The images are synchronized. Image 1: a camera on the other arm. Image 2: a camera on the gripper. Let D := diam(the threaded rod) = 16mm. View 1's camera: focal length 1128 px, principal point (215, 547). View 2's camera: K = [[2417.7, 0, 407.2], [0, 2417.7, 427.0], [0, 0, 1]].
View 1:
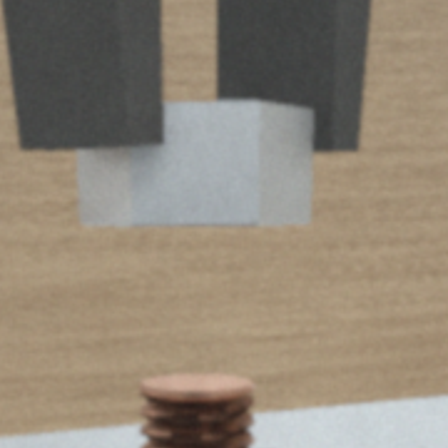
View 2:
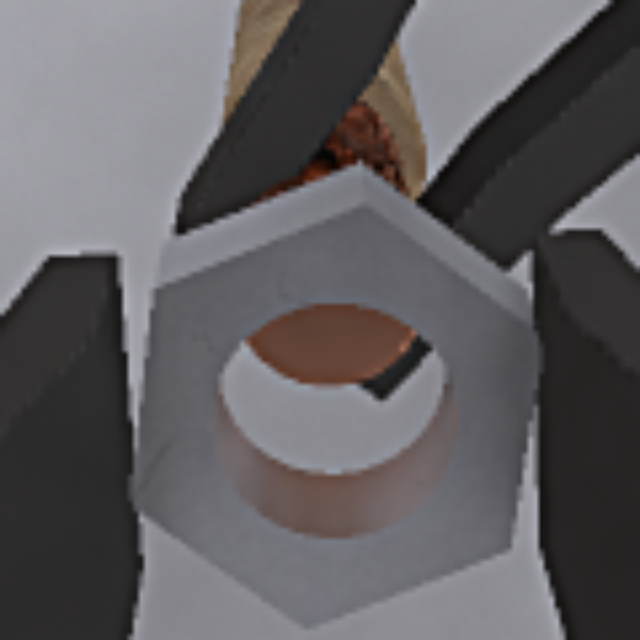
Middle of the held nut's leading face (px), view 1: (195, 223)
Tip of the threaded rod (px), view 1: (196, 382)
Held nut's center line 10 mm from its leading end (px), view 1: (194, 140)
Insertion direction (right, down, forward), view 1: [0.00, 0.96, 0.30]
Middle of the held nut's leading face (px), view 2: (332, 365)
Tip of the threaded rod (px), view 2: (328, 295)
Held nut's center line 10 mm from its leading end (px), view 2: (334, 406)
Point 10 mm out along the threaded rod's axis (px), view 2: (330, 328)
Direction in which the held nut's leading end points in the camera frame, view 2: [-0.04, -0.30, 0.95]
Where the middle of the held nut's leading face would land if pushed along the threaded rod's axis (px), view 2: (328, 295)
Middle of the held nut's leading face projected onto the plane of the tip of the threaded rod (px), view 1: (196, 382)
